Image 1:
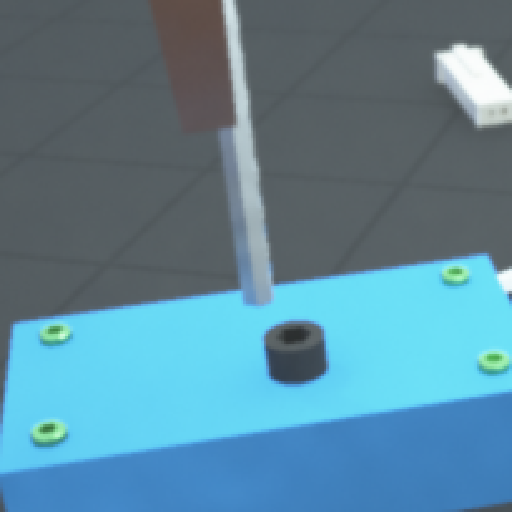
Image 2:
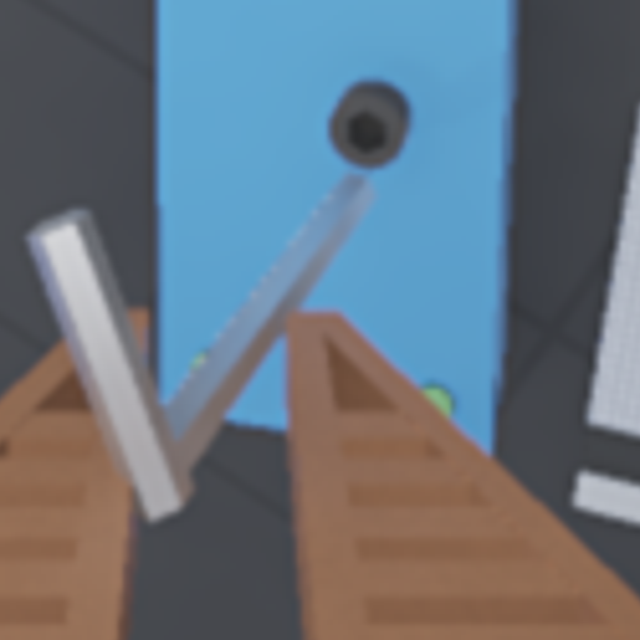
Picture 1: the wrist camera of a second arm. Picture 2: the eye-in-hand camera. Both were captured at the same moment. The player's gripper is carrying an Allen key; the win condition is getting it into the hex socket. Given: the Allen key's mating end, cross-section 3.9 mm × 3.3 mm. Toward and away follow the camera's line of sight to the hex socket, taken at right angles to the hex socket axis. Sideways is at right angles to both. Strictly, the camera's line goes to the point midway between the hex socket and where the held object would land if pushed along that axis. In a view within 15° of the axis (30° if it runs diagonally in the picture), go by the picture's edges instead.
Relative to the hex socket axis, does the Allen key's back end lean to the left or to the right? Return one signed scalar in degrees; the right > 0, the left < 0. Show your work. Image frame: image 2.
Tip at [356, 190]
30 mm back along its center line: [239, 351]
If it were straight, that would be at [278, 362]
The difference has a component of 40.7 px to the left
At about 14.83 px/mm, that's 40.7 / 14.83 = 2.7 mm
Its back end leans asin(2.7 / 30) = 5° that way, so its tip points to the right
Answer: -5
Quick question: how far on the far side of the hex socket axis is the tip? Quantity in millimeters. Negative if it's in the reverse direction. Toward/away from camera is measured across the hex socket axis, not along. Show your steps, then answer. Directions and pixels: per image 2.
Image 2: tip at [356, 190], hex socket at [366, 132]
Image 1: tip at [258, 301], hex socket at [293, 335]
Let g be the gap along the axis, d the offset away from image 2's camera, and s the offset to the right in image 2
s ≈ 1.4 mm
In image 2 it looks 4.9 mm out along the axis: 0.39 g + 0.92 d - 0.01 s = 4.9
In image 1 it looks 4.4 mm out along the axis: 0.87 g + 0.17 d - 0.47 s = 4.4
Solving: g = 5.2 mm, d = 3.1 mm
Answer: 3.1
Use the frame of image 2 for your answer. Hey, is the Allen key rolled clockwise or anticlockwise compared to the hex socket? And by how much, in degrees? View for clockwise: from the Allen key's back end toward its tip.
Unclear from this view: somewhere between 15° anticlockwise and 43° anticlockwise. A closer look or another angle would help.
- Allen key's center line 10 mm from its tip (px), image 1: [247, 220]
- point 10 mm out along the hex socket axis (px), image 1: [283, 260]
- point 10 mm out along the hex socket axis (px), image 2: [346, 174]
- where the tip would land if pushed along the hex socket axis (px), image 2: [366, 168]
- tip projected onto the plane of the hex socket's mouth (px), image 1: [264, 340]
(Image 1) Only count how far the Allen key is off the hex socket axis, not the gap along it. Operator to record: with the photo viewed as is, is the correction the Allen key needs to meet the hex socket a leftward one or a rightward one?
Rightward
